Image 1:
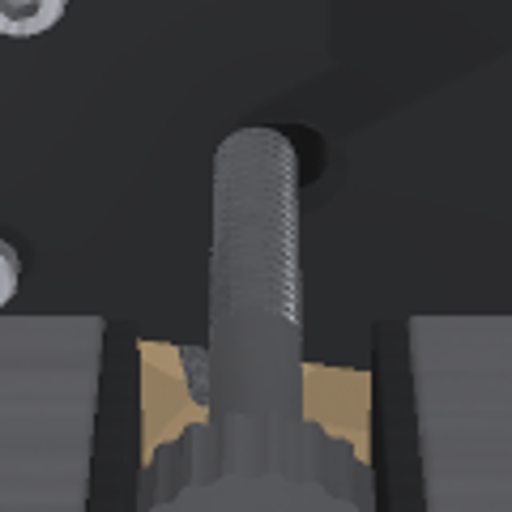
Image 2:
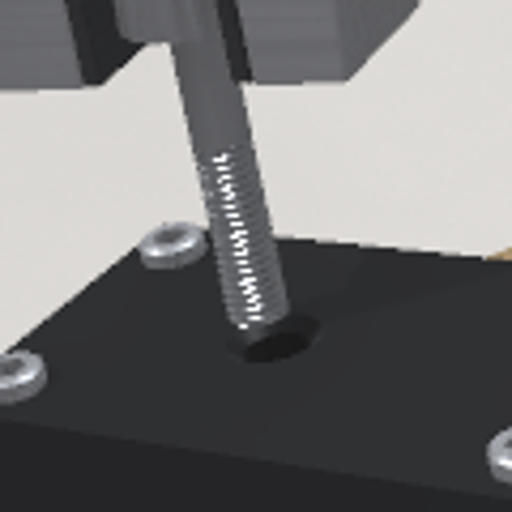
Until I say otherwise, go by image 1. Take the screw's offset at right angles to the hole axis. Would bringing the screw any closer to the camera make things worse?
Yes

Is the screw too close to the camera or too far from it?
Too close

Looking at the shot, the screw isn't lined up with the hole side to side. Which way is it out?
Left

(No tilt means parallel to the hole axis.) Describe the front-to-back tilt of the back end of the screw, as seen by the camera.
Leaning toward the camera
